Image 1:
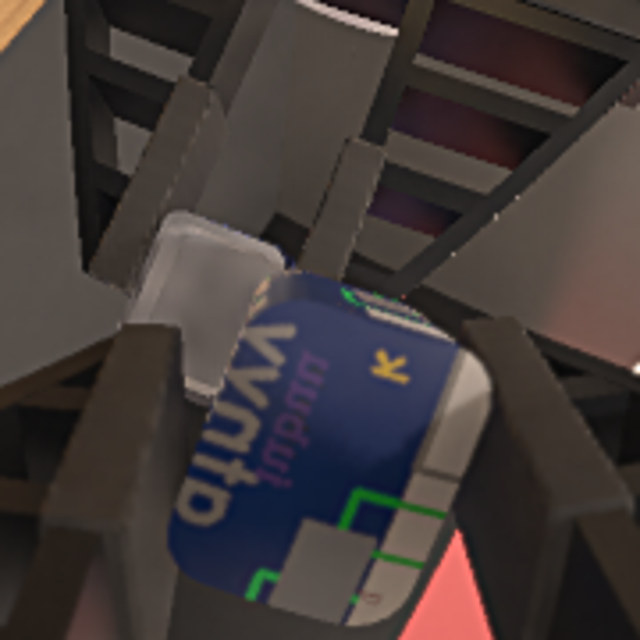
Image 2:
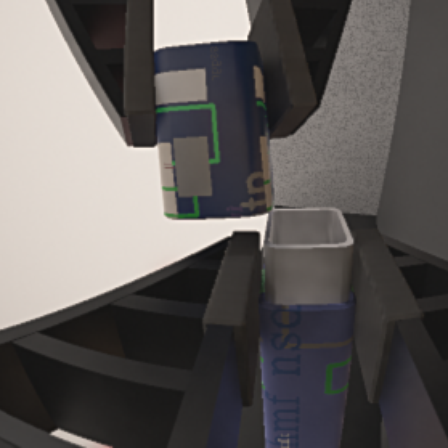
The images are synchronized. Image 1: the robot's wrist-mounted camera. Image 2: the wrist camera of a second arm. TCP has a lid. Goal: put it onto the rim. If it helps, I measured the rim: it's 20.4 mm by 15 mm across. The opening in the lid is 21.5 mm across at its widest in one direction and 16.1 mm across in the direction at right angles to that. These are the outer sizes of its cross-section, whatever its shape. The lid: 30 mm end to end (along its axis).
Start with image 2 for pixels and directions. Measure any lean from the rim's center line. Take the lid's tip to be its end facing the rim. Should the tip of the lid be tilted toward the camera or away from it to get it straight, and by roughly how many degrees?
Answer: Away from the camera, 8°
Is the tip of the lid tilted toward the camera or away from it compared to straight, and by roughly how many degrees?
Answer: Toward the camera, 8°
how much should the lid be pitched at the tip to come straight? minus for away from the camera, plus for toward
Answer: -8°
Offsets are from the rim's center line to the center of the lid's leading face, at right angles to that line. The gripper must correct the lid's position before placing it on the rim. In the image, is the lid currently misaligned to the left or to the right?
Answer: To the left
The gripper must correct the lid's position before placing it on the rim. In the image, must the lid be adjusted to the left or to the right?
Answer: To the right
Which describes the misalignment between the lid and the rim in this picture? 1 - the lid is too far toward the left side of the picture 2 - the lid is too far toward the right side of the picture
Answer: 1
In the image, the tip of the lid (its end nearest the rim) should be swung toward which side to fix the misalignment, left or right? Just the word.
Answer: left
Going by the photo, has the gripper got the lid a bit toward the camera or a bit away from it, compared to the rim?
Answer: A bit away from the camera, 5 mm.
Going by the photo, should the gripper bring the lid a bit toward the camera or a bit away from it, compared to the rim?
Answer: A bit toward the camera, 5 mm.
